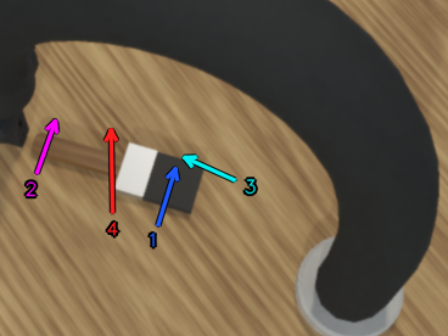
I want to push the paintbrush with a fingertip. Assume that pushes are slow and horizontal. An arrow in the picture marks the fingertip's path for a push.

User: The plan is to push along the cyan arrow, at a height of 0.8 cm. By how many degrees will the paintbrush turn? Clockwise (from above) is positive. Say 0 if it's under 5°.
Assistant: -7
